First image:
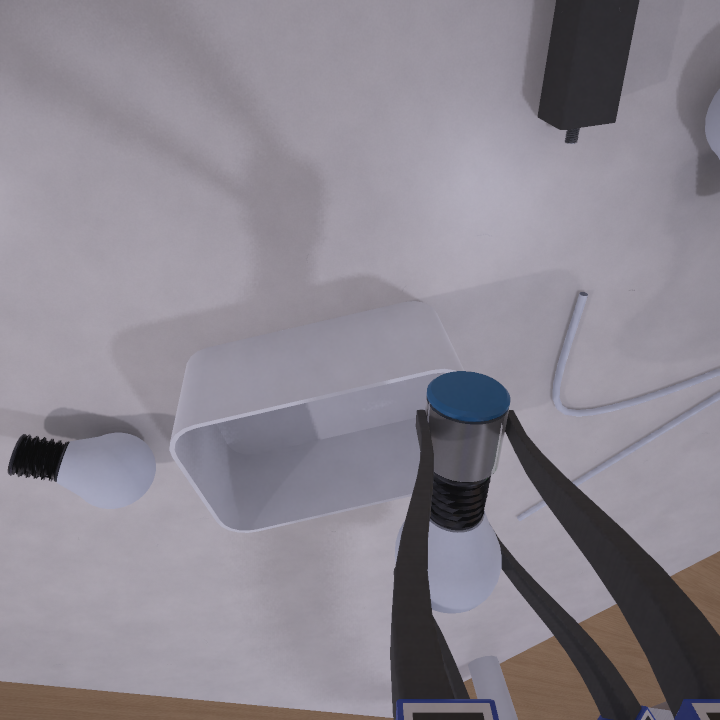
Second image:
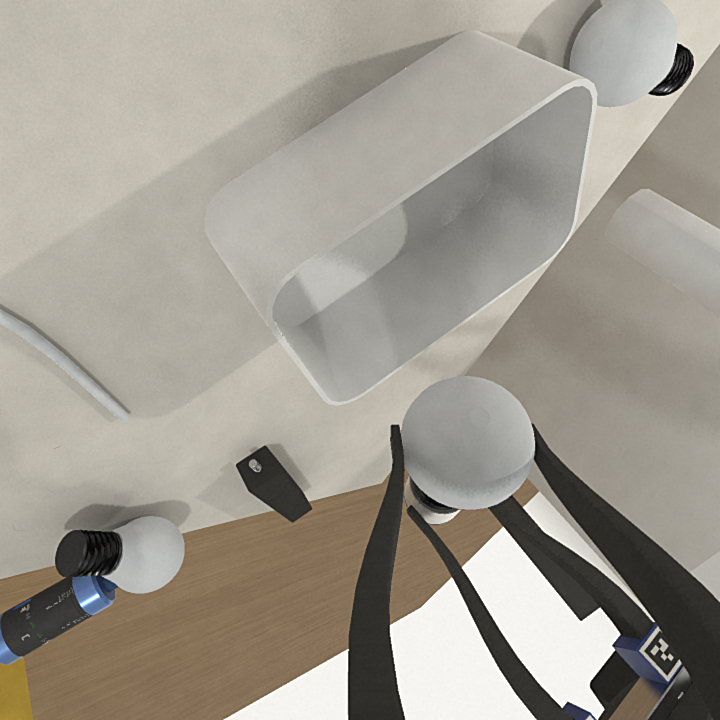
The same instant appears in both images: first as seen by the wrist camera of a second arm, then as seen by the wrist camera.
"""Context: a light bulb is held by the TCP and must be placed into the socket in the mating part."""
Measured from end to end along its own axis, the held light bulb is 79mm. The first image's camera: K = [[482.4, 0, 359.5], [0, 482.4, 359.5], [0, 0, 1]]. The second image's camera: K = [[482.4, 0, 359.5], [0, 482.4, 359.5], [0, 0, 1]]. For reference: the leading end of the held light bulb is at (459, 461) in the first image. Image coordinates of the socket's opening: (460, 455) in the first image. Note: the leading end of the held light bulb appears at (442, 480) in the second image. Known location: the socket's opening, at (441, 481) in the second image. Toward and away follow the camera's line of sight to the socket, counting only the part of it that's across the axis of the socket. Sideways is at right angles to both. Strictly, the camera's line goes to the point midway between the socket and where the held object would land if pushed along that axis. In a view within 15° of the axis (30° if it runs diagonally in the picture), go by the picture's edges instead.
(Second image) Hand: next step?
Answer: It's lined up and straight, so guide it straight in.
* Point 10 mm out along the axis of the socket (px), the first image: (457, 474)
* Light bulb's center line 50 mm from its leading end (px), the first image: (448, 546)
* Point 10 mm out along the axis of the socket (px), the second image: (444, 475)
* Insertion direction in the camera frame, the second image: [0.00, 0.47, 0.88]
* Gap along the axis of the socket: 2.9 mm
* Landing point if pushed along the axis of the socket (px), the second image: (441, 481)
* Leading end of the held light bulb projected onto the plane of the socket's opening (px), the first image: (460, 456)
